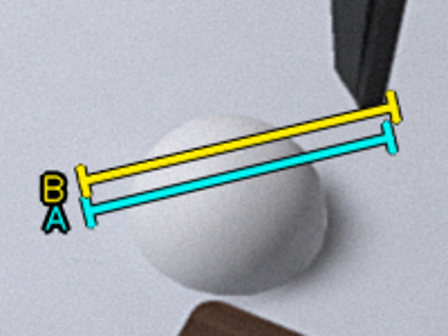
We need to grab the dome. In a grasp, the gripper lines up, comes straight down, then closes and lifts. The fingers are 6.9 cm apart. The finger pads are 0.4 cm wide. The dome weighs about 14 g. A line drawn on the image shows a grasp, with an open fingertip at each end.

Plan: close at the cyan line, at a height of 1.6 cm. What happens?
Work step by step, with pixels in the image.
Open fingertips: (88, 211) and (389, 137)
Way in: clear.
The fingers overlap it by 0.6 cm from their tips.
They meet a corner or a slope.
That's too steep for friction to hold.
Answer: It slips out of the fingers as they lift.
